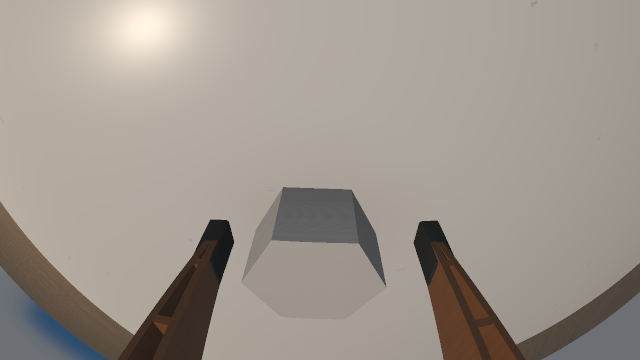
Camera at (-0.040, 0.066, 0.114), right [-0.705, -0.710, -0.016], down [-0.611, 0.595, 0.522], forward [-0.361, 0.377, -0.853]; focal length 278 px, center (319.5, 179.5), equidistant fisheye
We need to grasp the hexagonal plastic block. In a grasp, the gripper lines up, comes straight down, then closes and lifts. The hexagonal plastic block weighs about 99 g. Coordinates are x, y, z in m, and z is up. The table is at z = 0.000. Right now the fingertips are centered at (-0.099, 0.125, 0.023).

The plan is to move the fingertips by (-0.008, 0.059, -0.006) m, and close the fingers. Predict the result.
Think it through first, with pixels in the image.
Open fingertips: (195, 278) and (333, 286)
Their height above the table: 0.017 m
Way in: a finger hits the hexagonal plastic block at (336, 309).
Answer: A finger hits the hexagonal plastic block on the way in.
